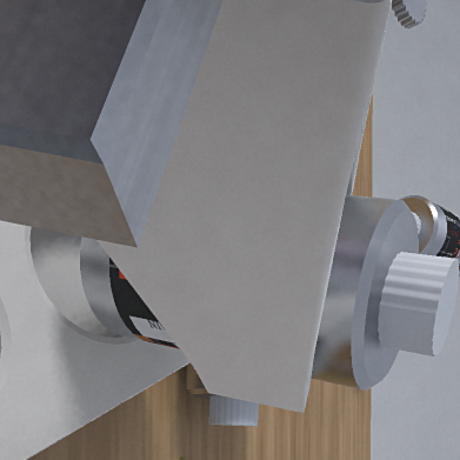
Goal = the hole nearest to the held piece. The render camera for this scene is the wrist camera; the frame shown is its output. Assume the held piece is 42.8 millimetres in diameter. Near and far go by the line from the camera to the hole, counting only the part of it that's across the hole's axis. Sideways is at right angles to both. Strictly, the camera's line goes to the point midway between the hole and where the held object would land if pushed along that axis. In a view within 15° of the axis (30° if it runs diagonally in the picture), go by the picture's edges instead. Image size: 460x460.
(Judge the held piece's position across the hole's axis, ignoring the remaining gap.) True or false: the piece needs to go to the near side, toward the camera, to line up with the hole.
True
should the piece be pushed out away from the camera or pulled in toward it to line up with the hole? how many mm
pulled in toward the camera, 1.7 mm
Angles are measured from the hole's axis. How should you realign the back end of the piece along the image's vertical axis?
Tilt it up
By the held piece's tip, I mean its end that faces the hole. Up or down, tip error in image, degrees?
Up 18.7°
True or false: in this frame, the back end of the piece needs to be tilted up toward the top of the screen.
True
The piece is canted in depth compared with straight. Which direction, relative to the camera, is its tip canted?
Toward the camera
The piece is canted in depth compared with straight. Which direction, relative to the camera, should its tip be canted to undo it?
Away from the camera
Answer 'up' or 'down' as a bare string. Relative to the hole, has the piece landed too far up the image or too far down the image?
down
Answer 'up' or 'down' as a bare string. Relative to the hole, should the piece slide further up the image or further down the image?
up
